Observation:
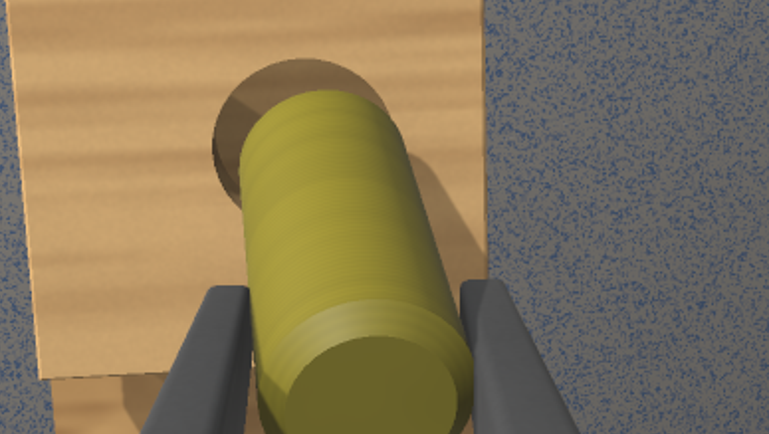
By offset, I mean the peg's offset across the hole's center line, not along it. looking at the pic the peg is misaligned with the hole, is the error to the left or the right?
to the right

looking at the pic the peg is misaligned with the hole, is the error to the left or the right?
to the right

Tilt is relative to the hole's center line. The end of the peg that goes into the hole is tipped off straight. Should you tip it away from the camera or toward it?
away

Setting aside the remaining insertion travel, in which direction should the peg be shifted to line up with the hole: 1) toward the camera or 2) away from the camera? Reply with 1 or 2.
2

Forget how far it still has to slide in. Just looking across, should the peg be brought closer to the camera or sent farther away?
farther away

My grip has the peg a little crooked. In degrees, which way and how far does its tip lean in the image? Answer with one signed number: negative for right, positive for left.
4°
